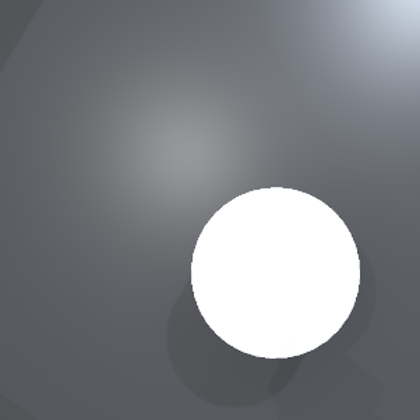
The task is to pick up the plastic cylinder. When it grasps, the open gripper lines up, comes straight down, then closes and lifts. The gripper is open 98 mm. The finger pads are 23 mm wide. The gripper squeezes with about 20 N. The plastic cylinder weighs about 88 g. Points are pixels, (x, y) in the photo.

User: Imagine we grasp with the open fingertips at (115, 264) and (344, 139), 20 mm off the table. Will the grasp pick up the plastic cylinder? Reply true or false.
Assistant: false
